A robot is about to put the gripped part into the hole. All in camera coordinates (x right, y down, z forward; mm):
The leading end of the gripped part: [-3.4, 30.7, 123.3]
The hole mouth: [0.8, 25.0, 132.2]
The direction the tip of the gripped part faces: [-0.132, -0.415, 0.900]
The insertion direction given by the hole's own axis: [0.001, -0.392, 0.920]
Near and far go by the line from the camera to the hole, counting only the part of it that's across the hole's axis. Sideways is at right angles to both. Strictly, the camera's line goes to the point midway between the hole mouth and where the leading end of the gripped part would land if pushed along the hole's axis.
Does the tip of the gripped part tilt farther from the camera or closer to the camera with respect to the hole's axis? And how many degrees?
2 degrees closer
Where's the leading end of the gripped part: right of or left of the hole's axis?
left
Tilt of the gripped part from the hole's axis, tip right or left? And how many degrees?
8 degrees left
